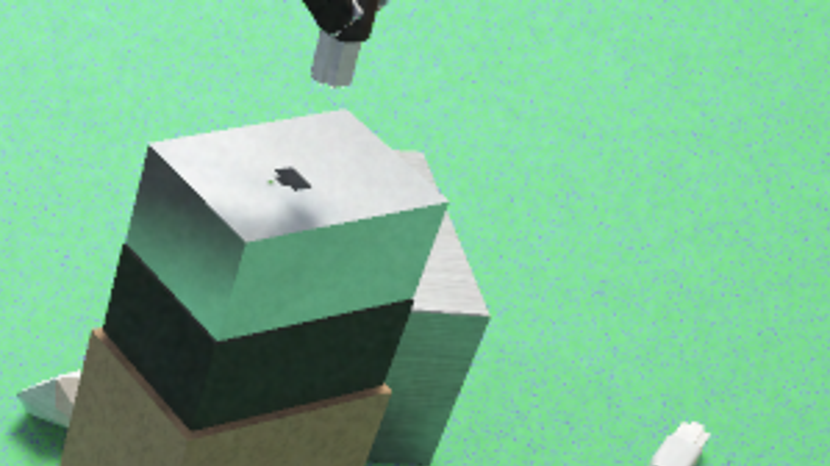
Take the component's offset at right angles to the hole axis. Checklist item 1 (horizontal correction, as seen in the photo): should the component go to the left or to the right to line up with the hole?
Left
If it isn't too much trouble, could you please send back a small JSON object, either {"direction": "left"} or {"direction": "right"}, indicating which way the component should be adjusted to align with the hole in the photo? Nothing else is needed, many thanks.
{"direction": "left"}
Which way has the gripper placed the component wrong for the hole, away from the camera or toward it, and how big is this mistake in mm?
Away from the camera, 8.6 mm.
